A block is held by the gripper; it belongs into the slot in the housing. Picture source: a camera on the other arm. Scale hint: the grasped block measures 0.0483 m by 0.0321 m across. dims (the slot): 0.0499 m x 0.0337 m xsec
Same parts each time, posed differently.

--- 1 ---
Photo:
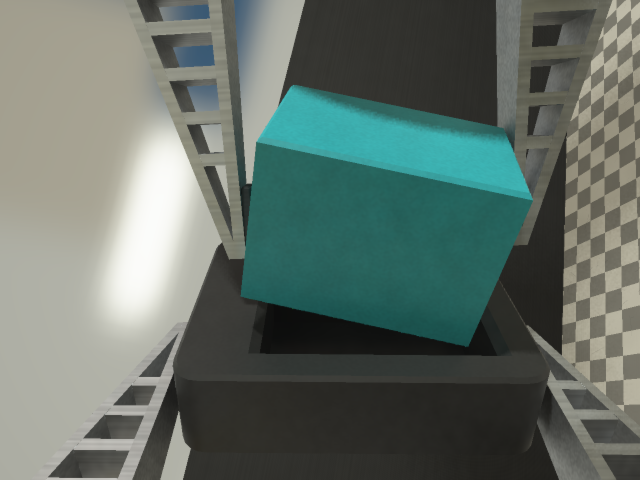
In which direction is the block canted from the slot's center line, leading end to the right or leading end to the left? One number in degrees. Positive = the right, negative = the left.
-9
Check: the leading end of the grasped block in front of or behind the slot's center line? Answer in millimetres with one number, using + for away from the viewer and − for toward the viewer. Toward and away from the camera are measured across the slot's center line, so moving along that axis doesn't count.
1.6
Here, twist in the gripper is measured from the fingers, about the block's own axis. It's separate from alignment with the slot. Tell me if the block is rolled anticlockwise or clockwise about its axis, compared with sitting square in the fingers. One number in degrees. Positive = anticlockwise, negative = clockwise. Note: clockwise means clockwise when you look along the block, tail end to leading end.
-9
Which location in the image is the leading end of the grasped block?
(359, 278)

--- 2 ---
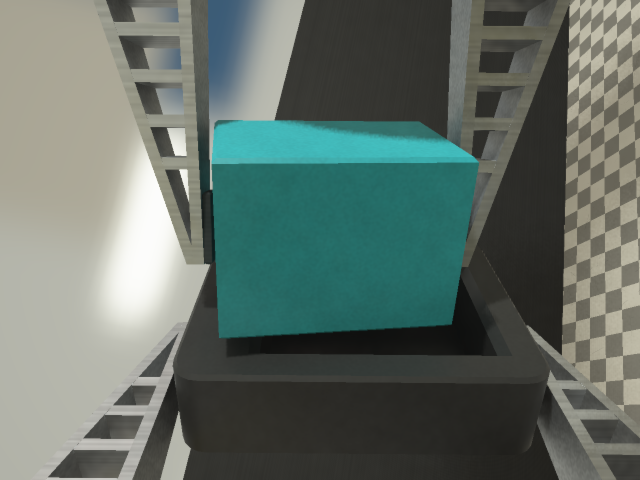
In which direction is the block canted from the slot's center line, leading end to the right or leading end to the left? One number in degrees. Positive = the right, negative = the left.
-2
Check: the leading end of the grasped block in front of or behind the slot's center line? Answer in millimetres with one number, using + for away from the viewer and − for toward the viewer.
-1.6
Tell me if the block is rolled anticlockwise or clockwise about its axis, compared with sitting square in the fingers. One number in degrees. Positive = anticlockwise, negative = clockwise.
9
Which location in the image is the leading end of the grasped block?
(325, 294)

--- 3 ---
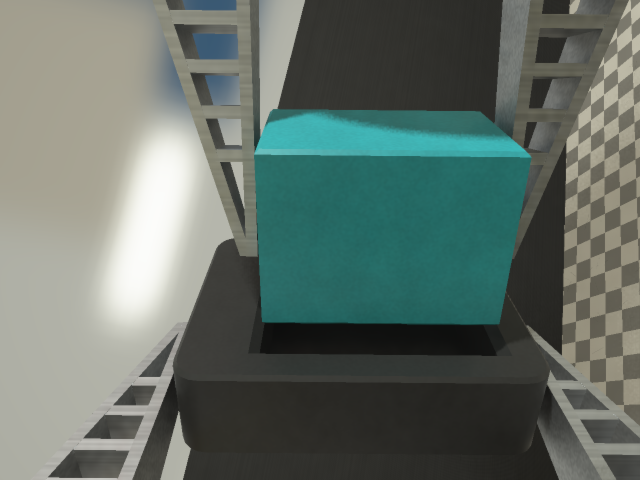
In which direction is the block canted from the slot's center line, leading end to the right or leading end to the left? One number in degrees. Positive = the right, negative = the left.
0
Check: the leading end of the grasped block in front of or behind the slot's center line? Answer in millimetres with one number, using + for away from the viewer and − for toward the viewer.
0.0
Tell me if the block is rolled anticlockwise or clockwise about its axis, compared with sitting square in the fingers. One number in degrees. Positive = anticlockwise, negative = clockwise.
0
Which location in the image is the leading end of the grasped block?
(373, 285)

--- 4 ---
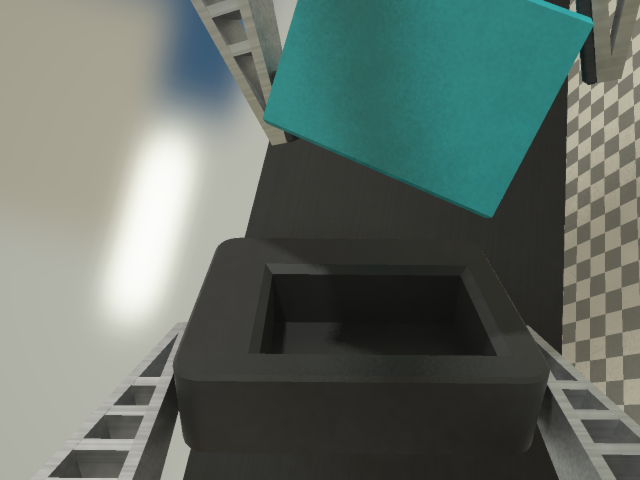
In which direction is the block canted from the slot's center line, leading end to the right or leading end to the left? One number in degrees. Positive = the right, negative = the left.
-18
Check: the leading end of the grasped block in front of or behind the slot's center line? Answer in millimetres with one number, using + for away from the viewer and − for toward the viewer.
8.0
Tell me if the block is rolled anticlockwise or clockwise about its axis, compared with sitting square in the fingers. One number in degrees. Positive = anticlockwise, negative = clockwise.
4
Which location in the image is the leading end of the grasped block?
(386, 155)

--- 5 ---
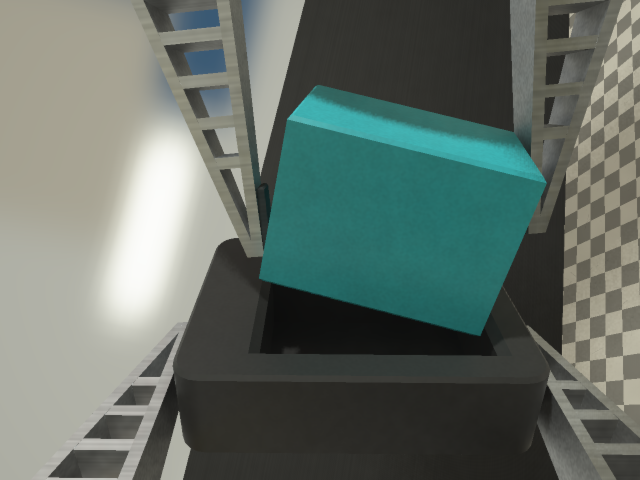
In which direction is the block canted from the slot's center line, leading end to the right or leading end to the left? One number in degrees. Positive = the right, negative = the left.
-11
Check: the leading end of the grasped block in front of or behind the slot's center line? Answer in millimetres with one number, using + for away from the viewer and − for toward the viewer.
5.2
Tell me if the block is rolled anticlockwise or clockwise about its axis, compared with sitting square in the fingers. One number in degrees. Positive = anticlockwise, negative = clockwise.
-9
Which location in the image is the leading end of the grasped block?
(372, 272)

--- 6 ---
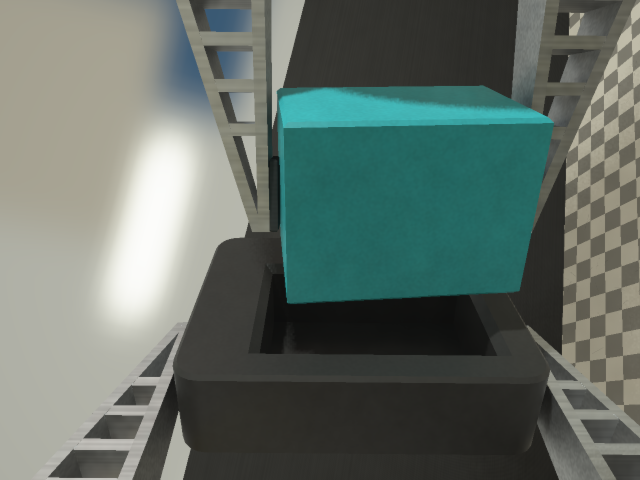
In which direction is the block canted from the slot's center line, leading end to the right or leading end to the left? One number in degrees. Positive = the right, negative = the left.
0
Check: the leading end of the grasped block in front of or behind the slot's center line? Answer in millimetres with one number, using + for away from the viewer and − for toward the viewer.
2.8
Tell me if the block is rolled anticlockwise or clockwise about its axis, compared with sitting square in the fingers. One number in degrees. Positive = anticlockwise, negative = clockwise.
6
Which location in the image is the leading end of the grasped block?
(388, 262)
